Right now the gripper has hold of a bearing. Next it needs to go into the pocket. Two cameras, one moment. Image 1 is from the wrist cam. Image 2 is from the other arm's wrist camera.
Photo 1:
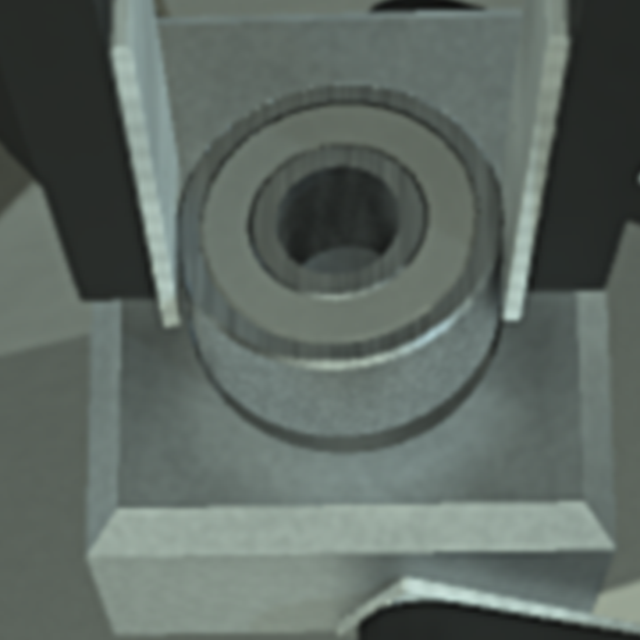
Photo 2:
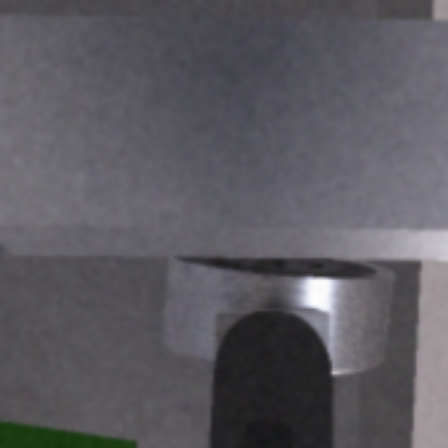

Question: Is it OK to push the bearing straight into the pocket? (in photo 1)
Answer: No. Swing the bearing's tail end 3° to the right and 4° toward the viewer, pivoting on its leading end. Then slide it straight in.
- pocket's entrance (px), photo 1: (345, 306)
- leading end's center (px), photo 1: (345, 297)
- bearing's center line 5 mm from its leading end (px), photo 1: (340, 247)
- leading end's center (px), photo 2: (281, 262)
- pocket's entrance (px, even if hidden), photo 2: (281, 249)
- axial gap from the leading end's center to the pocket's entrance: 1.0 mm
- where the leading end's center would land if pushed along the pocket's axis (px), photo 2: (281, 249)
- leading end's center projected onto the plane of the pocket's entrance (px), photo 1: (345, 306)
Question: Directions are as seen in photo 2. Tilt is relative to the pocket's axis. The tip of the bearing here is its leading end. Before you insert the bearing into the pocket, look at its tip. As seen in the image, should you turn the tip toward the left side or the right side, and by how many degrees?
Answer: The left side, 4 degrees
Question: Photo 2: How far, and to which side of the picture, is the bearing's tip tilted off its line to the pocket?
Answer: 4° to the right
